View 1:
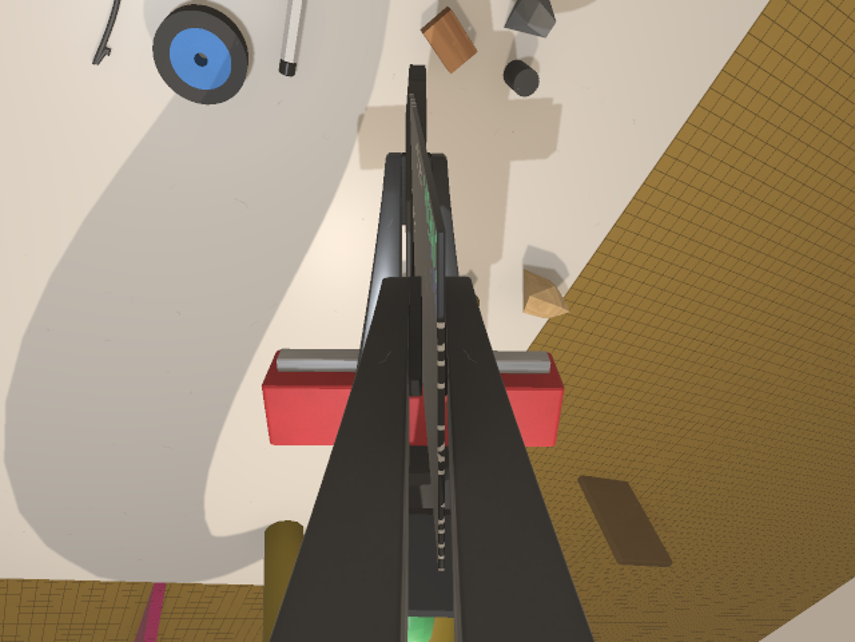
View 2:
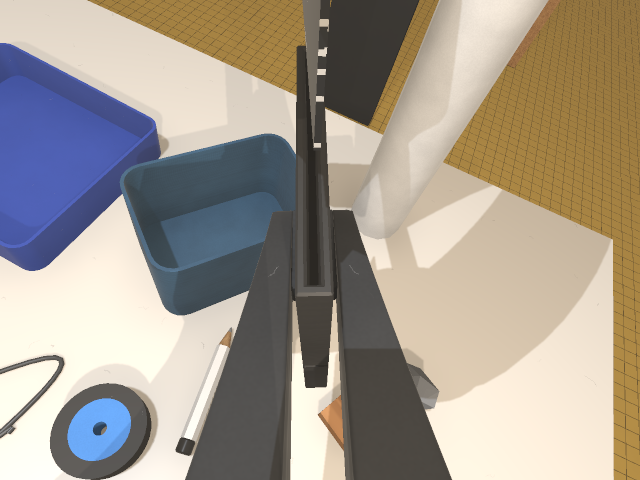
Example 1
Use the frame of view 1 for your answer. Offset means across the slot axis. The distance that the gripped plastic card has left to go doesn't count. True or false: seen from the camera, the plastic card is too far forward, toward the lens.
True
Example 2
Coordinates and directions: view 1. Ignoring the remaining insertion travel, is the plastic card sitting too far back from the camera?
No.
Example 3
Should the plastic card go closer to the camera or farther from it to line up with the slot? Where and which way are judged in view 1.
Farther
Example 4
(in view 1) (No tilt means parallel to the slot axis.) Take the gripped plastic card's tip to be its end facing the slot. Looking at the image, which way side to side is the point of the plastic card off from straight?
Left
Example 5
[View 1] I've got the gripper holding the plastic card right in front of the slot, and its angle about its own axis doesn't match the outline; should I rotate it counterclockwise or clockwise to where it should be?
Rotate it 2° clockwise.
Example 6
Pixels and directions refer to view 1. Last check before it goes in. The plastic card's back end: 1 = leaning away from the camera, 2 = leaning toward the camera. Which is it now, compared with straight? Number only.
2
